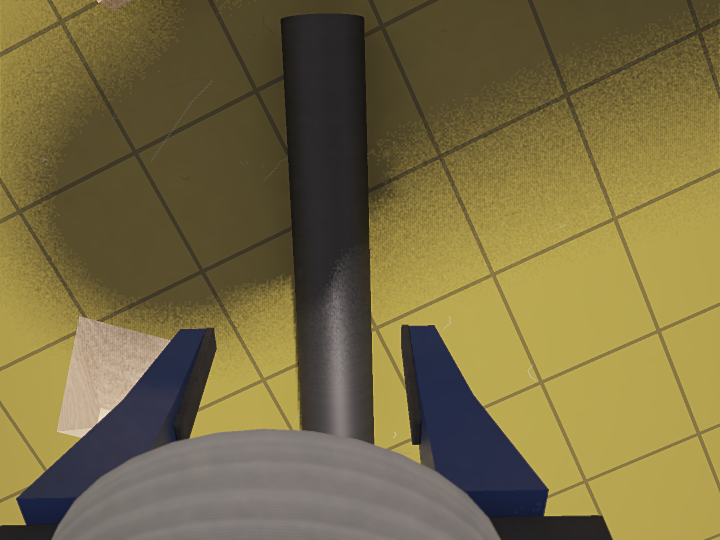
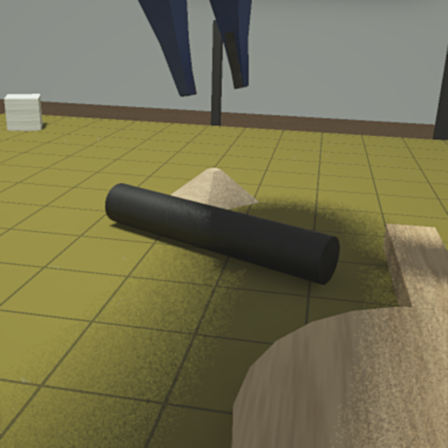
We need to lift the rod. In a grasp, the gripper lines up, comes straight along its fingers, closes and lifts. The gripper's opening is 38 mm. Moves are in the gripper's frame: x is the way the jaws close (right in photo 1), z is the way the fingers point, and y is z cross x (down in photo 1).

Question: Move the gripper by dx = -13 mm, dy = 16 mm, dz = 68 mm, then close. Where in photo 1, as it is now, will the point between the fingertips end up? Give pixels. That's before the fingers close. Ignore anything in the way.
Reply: (282, 251)

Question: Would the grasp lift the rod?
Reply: No

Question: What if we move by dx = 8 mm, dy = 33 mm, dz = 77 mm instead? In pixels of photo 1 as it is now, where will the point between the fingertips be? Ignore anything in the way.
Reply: (351, 284)

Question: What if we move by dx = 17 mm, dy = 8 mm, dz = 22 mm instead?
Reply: (384, 309)

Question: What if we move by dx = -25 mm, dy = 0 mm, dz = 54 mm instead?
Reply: (231, 224)

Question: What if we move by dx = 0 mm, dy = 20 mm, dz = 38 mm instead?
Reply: (319, 313)

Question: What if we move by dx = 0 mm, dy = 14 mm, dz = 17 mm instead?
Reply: (315, 341)

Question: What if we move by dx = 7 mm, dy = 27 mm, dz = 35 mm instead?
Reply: (345, 344)

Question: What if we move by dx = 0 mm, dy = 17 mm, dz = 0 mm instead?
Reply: (312, 399)
